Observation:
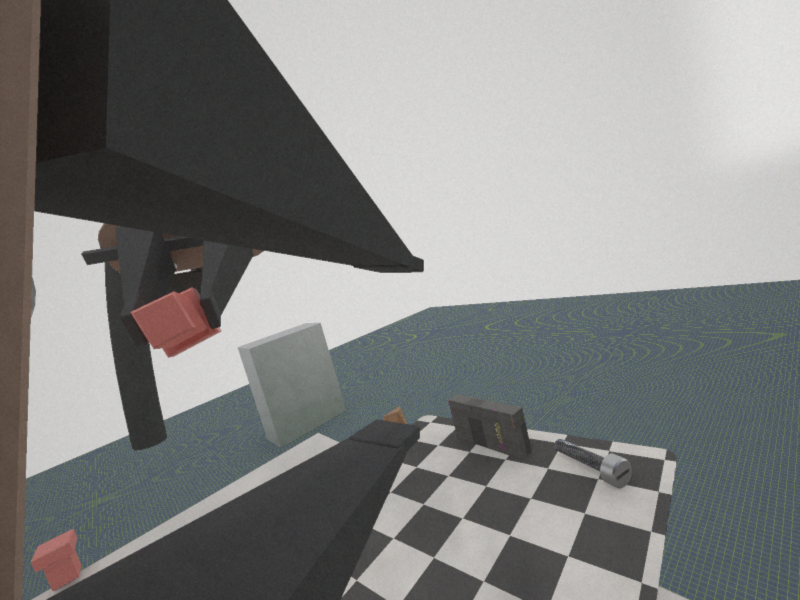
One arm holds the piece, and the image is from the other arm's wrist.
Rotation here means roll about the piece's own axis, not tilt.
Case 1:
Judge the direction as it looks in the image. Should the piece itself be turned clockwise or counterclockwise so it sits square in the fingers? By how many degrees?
Clockwise, 16 degrees
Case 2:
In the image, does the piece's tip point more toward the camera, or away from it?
Toward
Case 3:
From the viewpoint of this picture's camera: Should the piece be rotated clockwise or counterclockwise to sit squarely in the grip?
Clockwise
